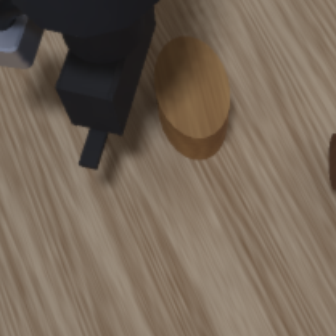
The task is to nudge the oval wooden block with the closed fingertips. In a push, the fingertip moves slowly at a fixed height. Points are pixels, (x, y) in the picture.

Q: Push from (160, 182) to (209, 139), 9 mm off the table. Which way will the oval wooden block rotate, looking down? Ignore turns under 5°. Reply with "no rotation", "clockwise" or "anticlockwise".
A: anticlockwise
